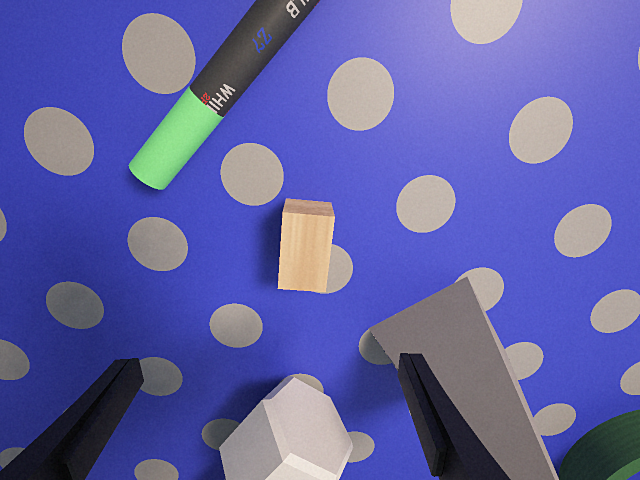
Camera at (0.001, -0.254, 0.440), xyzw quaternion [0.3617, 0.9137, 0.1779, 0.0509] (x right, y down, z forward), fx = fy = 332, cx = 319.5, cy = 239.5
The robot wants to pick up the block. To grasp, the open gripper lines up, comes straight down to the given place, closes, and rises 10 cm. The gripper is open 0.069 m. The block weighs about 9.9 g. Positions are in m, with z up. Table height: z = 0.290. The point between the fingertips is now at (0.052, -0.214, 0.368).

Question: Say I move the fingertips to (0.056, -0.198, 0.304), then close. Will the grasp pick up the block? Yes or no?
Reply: No
